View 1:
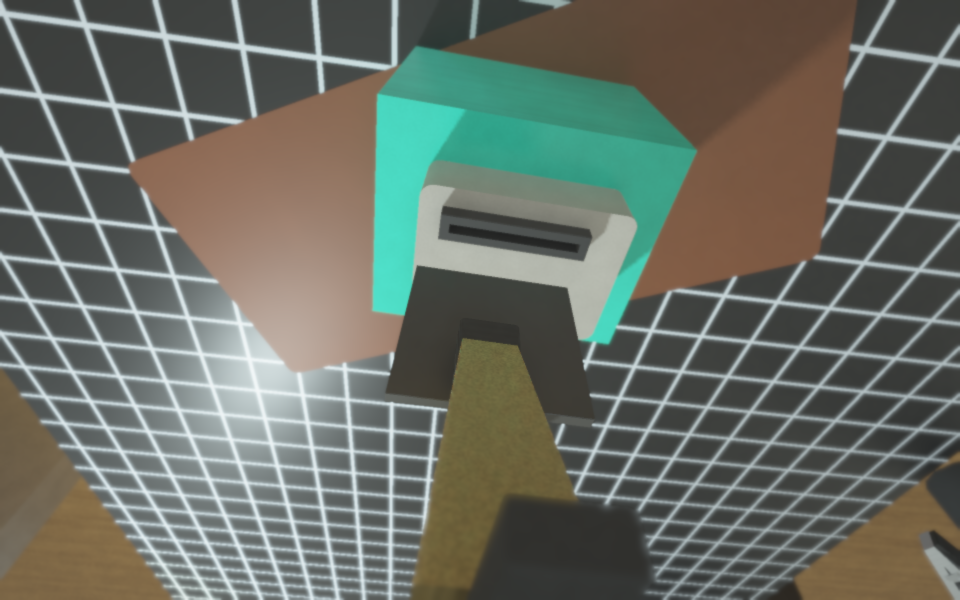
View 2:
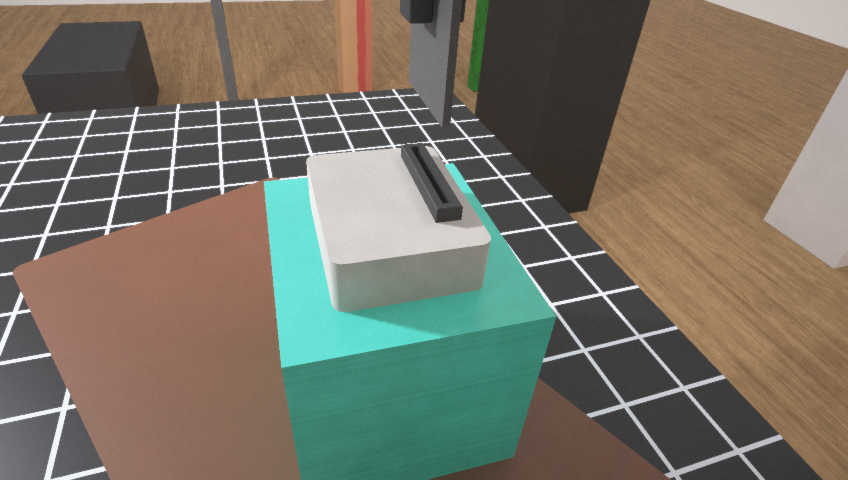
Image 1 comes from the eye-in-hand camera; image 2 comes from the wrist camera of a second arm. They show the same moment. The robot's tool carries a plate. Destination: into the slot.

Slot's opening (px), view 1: [514, 238]
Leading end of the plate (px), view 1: [492, 280]
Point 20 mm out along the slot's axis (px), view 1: [516, 267]
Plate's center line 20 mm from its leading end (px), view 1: [491, 319]
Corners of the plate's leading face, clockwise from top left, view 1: [416, 264], [567, 287], [564, 294], [416, 272]
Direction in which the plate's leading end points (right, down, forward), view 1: [0.03, -0.61, 0.79]
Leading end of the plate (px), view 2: [427, 102]
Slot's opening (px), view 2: [429, 172]
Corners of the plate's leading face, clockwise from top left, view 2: [408, 81], [415, 81], [450, 127], [442, 128]
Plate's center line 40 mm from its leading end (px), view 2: [434, 2]
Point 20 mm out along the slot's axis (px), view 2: [432, 131]
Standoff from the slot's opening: 29.3 mm
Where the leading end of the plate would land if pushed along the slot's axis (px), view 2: [423, 163]
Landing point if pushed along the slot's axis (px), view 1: [492, 235]

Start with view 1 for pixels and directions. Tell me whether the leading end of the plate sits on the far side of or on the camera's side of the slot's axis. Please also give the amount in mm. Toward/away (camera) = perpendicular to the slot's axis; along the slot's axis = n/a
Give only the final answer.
Camera's side, 1.6 mm

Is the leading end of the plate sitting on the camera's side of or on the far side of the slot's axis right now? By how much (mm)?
Camera's side, 1.6 mm

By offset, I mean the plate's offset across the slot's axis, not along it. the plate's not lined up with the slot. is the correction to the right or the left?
to the right

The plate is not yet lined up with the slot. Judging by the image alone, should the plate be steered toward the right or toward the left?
Toward the right

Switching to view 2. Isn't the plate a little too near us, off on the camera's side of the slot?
No

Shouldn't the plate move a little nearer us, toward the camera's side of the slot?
Yes

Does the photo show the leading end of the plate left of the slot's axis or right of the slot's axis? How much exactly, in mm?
Left, 2.9 mm

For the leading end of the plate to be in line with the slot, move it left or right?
Right
